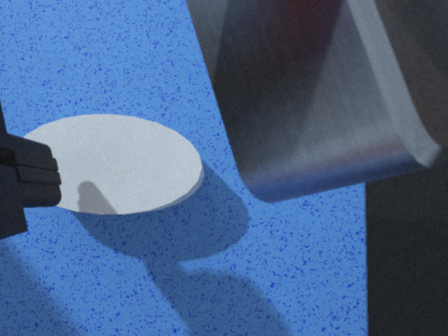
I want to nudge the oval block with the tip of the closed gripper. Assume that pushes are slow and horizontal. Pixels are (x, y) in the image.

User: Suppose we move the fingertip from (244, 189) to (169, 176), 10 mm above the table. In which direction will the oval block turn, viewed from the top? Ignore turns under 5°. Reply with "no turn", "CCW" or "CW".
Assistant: no turn
